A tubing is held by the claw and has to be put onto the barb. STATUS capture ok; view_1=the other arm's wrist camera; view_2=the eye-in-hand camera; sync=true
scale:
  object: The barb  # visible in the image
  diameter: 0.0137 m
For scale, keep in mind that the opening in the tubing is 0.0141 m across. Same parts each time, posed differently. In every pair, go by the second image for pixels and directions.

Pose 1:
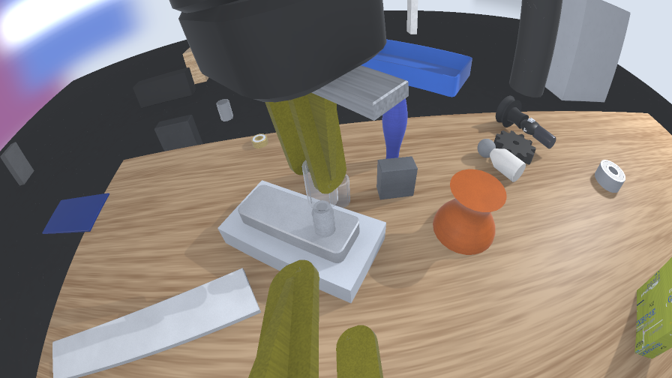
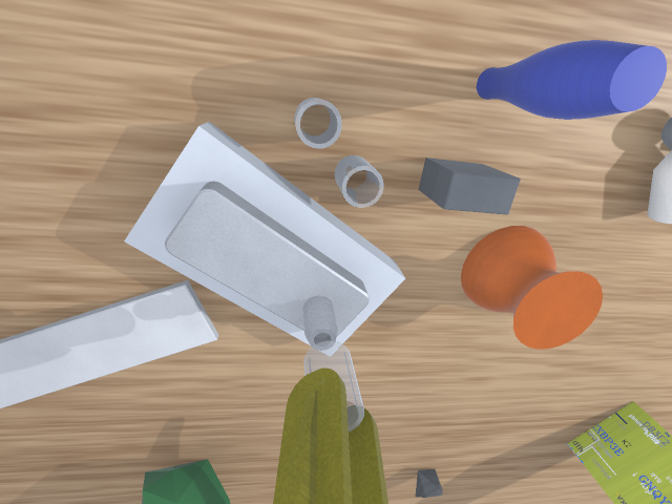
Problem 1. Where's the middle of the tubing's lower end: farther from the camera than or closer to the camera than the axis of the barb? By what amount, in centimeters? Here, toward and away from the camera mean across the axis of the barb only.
Farther, 0.23 cm

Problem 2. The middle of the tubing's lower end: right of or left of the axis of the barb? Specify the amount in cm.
Right, 0.09 cm

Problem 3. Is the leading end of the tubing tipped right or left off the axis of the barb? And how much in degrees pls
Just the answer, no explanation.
Left, 1 degree

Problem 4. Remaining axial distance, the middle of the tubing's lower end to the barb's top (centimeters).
0.85 cm

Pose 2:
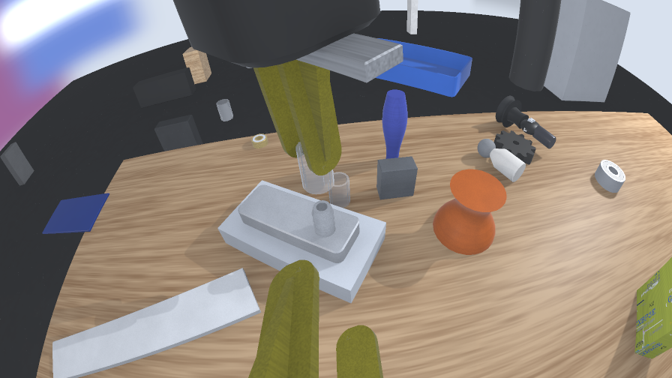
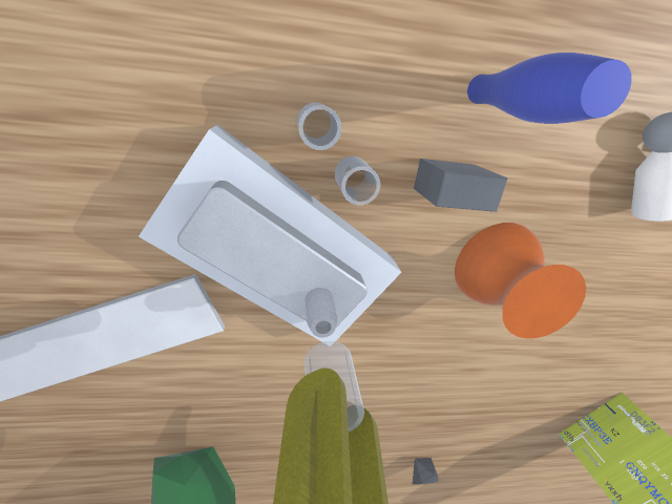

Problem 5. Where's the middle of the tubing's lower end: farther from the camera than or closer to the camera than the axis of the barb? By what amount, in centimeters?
0.00 cm

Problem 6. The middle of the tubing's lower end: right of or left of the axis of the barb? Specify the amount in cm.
0.00 cm

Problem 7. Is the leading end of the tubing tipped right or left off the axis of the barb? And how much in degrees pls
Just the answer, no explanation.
0 degrees

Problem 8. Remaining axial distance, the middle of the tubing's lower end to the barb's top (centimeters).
1.92 cm

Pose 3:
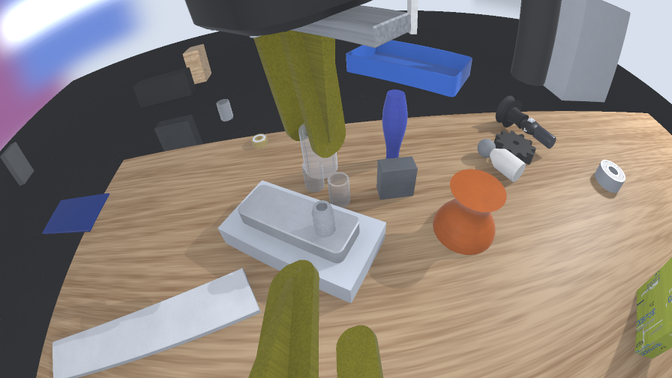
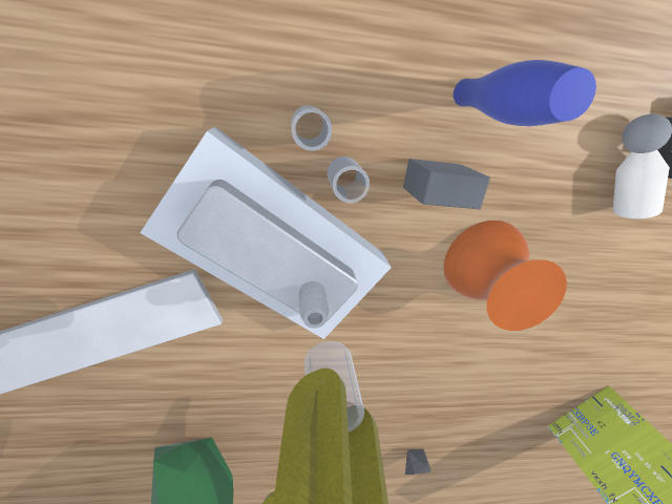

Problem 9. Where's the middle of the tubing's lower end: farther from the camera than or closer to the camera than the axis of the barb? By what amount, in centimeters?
Closer, 0.13 cm

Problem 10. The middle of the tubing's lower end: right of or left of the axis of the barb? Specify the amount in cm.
Right, 0.30 cm

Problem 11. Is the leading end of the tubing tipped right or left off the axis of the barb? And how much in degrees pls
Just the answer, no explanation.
0 degrees

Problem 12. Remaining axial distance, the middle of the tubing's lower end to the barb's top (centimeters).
2.81 cm

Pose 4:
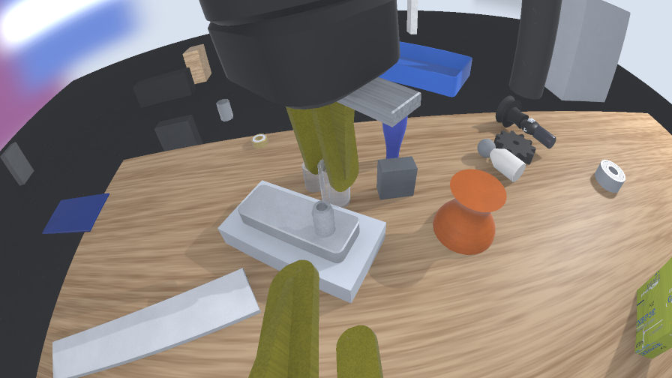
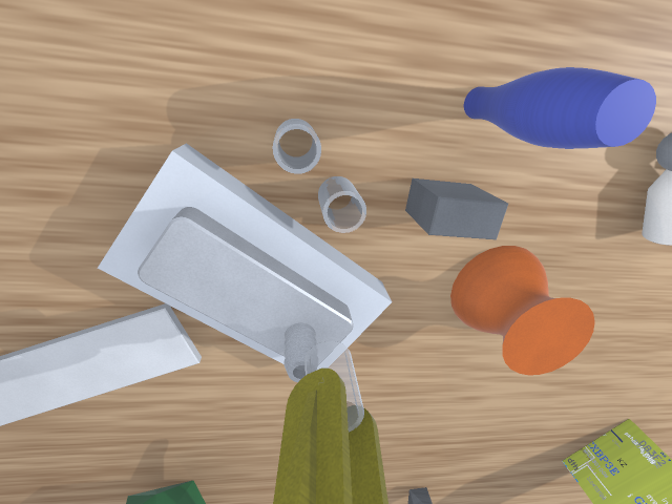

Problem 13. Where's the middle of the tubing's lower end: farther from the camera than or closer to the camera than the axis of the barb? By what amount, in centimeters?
Closer, 0.49 cm

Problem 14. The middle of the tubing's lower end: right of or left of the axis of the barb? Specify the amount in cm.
Right, 1.03 cm

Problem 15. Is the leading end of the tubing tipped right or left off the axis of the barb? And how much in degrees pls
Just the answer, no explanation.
0 degrees

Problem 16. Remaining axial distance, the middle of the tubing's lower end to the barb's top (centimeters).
0.01 cm

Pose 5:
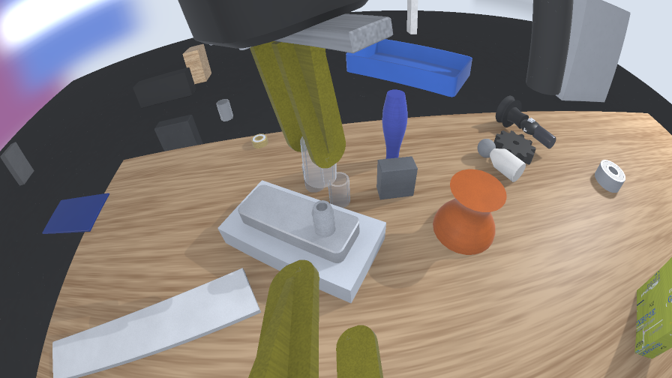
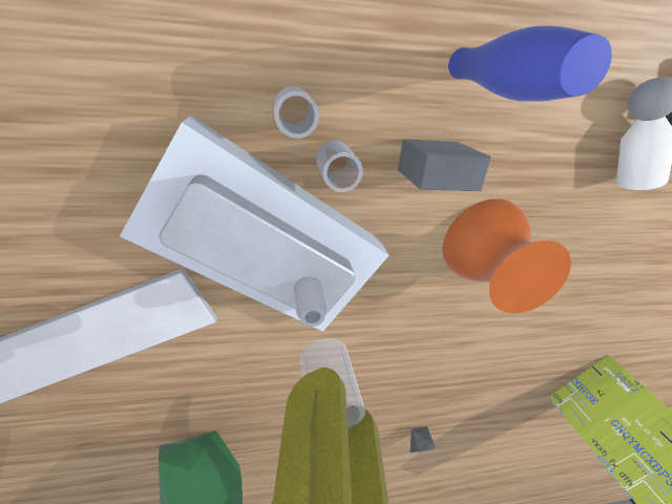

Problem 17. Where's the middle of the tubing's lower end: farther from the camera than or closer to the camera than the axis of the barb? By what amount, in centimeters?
Closer, 0.09 cm

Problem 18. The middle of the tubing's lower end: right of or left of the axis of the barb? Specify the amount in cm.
Right, 0.17 cm

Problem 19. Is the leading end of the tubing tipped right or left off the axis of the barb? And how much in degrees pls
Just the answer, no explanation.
Left, 2 degrees

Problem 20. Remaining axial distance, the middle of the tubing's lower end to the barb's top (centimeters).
2.30 cm
